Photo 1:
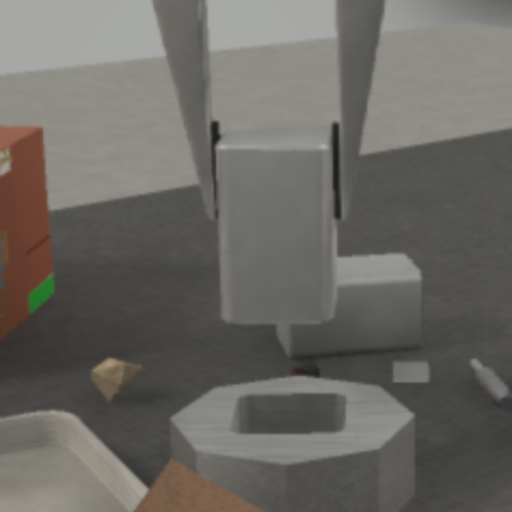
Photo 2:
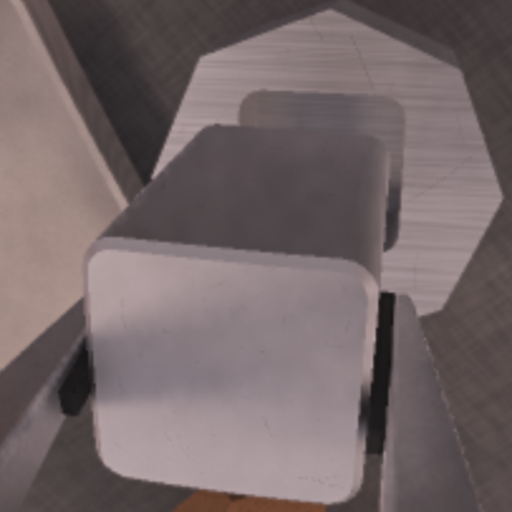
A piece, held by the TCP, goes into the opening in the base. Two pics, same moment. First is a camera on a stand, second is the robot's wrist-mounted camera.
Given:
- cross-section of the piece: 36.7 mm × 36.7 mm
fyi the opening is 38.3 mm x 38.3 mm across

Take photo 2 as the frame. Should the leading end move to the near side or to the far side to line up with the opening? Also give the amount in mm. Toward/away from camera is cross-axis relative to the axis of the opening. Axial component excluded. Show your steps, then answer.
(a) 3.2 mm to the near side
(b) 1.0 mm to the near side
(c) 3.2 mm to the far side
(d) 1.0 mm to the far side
Photo 2: leading end at (288, 221), opening at (319, 173)
Photo 1: leading end at (281, 308), opening at (289, 413)
Let g be the gap along the axis, d the offset away from photo 2's camera, and s the offset to the right in photo 2
s ≈ -2.6 mm
In photo 2 it looks 10.6 mm out along the axis: 0.31 g + 0.95 d + 0.02 s = 10.6
In photo 1 it looks 35.6 mm out along the axis: 0.93 g - 0.33 d - 0.13 s = 35.6
Solving: g = 37.5 mm, d = -1.0 mm
=> d
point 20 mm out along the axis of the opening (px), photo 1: (288, 358)
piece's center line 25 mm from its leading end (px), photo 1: (279, 236)
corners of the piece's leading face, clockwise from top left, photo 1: (235, 293), (334, 293), (329, 323), (224, 323)
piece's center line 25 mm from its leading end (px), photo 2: (267, 275)
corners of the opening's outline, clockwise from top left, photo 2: (238, 88), (406, 97), (397, 255), (238, 244)
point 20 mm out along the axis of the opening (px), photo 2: (309, 201)
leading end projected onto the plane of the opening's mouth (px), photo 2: (310, 165)
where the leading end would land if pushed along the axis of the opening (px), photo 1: (283, 411)
